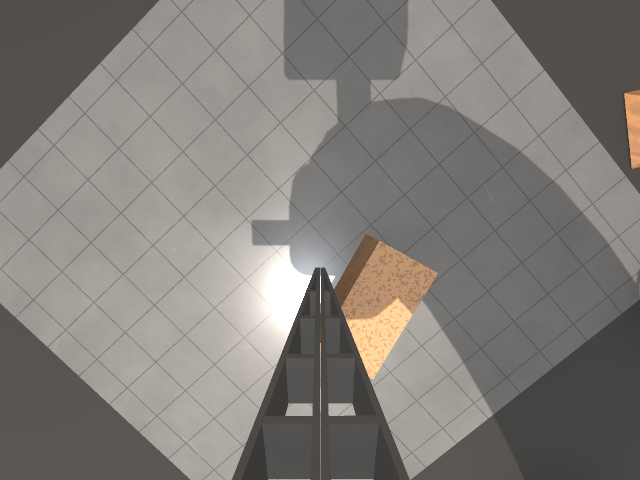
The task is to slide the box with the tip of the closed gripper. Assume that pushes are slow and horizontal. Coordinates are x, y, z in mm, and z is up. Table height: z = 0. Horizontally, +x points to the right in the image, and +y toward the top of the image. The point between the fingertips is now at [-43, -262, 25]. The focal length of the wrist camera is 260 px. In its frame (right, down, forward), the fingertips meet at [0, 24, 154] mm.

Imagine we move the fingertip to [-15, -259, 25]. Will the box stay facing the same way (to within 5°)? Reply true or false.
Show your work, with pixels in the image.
The push goes from [320, 279] to [367, 274].
In the image, it goes mostly right.
The center of mass is at [368, 299].
The push's line passes above the center of mass.
Pushing right, above the center of mass, turns it clockwise.
Answer: false

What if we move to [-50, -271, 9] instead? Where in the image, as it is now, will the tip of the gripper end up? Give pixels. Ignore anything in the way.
[310, 287]

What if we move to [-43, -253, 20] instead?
[320, 262]

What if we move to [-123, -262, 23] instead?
[188, 278]

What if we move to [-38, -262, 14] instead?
[329, 275]
